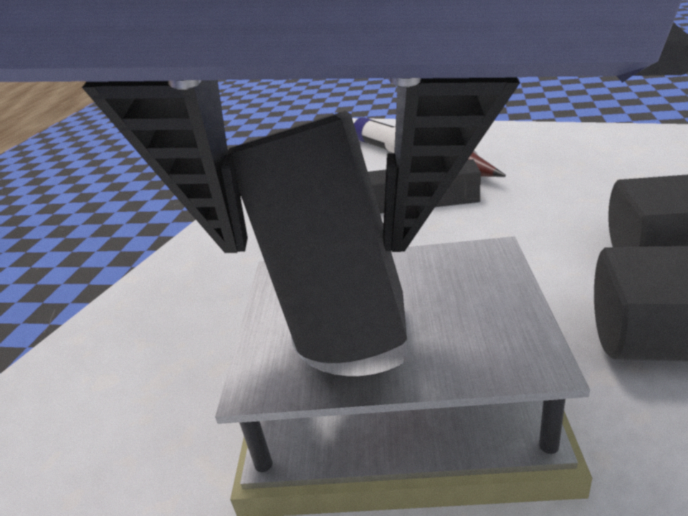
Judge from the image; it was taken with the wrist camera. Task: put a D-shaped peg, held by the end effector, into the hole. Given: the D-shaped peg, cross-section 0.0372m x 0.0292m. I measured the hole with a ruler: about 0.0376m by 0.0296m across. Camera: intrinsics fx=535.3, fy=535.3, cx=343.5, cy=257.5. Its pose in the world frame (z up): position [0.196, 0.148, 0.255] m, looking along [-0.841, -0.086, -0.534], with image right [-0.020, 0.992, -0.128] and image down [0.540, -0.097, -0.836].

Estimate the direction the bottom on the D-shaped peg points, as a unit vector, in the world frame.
[0.27, 0.18, -0.95]
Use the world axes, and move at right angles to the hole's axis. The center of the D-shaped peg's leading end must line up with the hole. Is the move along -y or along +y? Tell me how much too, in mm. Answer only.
2.1 mm -y
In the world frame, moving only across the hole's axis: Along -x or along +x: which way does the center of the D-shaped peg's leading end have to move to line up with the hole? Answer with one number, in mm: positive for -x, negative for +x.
10.0
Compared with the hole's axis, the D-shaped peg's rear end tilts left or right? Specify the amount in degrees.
9° left
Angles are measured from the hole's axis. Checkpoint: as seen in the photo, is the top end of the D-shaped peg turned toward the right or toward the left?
left
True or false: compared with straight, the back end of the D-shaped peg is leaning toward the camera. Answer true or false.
false
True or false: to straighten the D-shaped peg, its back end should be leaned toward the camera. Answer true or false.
true
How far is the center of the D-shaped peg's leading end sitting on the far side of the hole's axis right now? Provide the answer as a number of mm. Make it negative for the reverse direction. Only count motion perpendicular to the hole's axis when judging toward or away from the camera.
-10.1
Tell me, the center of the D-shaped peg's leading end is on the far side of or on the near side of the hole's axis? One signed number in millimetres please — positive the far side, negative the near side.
-10.1
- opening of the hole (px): [360, 324]
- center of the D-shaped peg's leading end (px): [365, 327]
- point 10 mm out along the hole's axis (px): [356, 295]
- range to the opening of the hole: 15.1 cm
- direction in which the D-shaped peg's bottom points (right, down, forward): [0.29, 0.92, 0.26]
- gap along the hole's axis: 7.1 mm
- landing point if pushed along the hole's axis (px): [368, 348]
